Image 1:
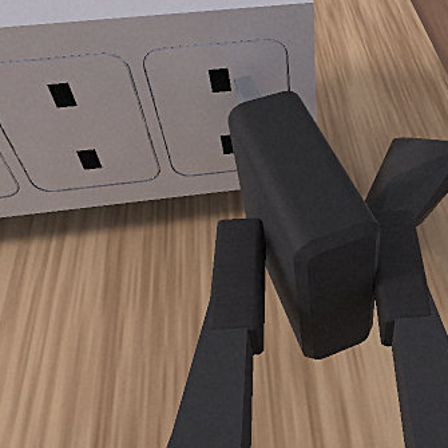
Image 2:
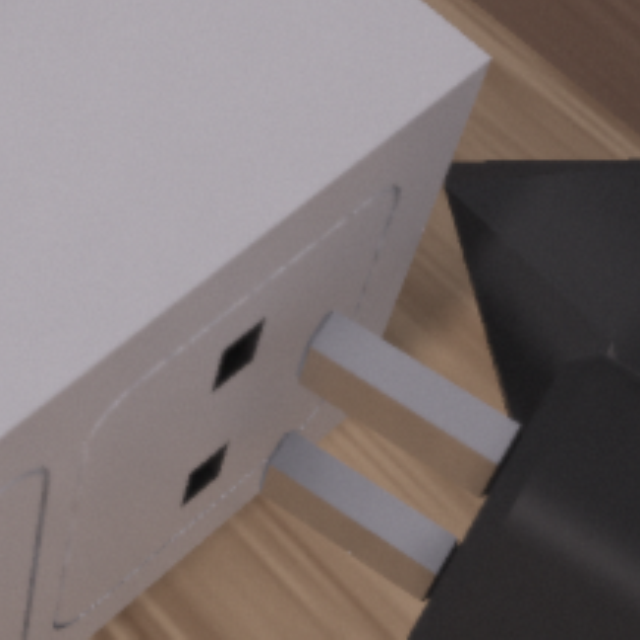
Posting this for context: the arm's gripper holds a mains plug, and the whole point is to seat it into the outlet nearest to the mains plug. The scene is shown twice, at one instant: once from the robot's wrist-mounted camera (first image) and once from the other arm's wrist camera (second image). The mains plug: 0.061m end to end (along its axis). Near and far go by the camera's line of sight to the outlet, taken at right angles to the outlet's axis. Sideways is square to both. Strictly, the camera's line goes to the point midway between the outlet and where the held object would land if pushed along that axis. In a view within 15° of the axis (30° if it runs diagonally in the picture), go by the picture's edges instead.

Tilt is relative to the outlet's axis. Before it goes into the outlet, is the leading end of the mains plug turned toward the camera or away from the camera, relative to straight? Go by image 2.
toward
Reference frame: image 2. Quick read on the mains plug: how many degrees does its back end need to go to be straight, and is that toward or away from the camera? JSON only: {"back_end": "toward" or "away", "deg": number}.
{"back_end": "toward", "deg": 6}
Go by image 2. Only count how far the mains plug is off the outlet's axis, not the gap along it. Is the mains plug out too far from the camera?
Yes
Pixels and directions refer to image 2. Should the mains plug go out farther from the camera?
No
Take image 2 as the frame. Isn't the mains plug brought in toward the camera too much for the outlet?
No
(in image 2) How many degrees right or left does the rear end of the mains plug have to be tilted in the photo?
13° left.
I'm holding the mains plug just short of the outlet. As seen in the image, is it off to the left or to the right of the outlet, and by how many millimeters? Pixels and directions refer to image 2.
To the right, 5 mm
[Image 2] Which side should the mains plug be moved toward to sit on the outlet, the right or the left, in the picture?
left
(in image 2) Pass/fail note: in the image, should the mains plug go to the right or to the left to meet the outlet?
To the left
